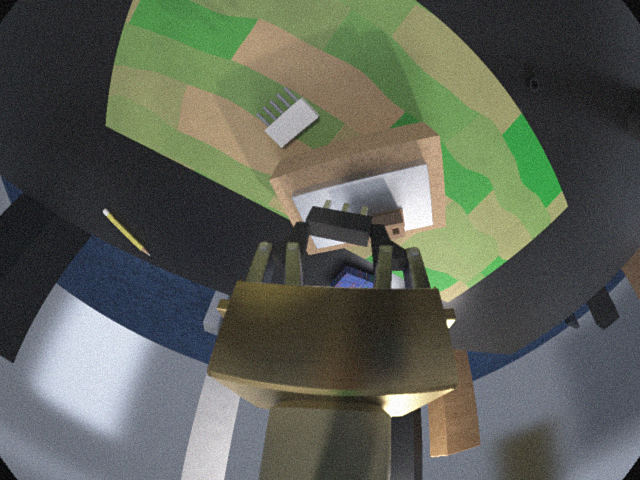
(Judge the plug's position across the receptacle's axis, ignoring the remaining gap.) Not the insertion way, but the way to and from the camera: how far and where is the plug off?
32 mm too close to the camera
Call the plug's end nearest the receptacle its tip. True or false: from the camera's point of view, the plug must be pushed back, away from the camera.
True
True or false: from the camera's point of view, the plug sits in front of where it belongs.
True
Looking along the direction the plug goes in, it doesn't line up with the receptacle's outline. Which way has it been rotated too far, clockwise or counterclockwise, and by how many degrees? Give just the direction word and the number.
clockwise 18
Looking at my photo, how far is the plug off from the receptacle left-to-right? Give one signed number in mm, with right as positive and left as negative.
-21 mm
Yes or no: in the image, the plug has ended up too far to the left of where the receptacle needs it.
Yes
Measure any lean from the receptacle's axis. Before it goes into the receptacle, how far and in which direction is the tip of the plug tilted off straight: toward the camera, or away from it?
6° toward the camera
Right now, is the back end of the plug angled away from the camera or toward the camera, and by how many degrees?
Away from the camera, 6 degrees
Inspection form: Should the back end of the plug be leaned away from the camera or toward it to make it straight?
The back end should be leaned 6° toward the camera.
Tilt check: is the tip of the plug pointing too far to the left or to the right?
right
